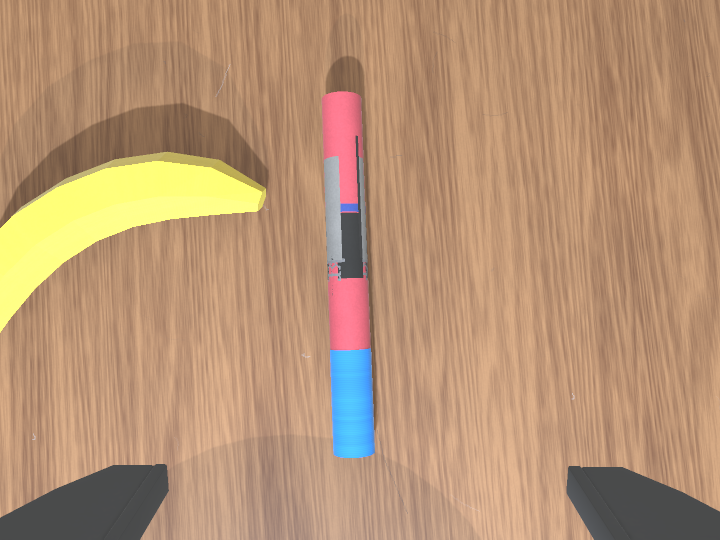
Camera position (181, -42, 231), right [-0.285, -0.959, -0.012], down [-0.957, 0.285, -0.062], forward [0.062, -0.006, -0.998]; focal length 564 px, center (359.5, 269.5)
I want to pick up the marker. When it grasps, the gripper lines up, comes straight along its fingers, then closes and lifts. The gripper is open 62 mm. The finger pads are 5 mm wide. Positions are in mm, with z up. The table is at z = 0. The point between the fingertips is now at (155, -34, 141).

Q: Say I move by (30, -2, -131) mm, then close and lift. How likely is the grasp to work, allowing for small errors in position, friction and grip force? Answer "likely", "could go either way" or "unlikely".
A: could go either way

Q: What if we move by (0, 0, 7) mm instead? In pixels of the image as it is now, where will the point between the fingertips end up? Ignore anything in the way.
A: (366, 492)

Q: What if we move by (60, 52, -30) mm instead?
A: (54, 233)

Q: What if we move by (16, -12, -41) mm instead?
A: (396, 340)

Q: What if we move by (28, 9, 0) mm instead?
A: (265, 322)
